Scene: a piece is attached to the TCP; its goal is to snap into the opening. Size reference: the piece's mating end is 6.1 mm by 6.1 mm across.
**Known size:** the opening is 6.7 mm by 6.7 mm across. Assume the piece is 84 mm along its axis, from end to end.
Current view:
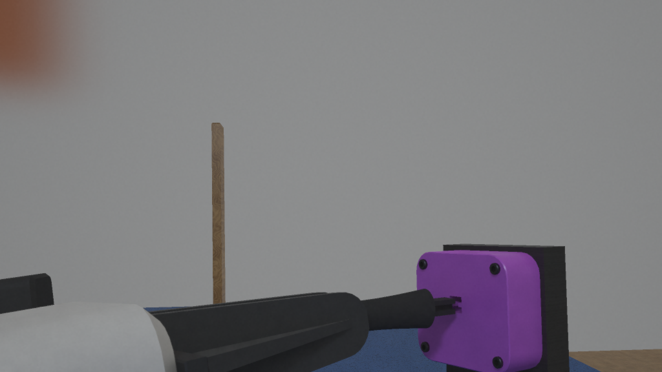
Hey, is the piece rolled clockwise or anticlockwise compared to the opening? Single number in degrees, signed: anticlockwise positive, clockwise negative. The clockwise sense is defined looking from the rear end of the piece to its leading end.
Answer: -2
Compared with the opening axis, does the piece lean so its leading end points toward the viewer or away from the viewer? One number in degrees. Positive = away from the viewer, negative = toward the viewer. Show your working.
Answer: If it were straight, the piece would be seen about 46° from end-on
It's seen about 46° from end-on
Its rear end leans 46 - 46 = 0°
=> 0
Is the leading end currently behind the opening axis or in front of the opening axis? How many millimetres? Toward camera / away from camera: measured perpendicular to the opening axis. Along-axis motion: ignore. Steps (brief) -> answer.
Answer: Leading end at (450, 305), opening at (455, 304)
Gap along the axis ≈ 2.1 mm
Pushed straight in, it lands at (453, 305)
Its miss has a component of 1.8 px away from the viewer
Scale that way ≈ 1.72 px/mm
Offset = 1.8 / 1.72 = 1.0 mm
=> behind, 1.0 mm
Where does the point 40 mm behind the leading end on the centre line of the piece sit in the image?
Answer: (373, 314)
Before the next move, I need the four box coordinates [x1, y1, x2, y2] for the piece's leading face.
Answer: [445, 297, 455, 313]
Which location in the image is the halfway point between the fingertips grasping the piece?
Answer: (353, 318)
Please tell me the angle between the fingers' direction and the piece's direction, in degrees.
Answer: 5°
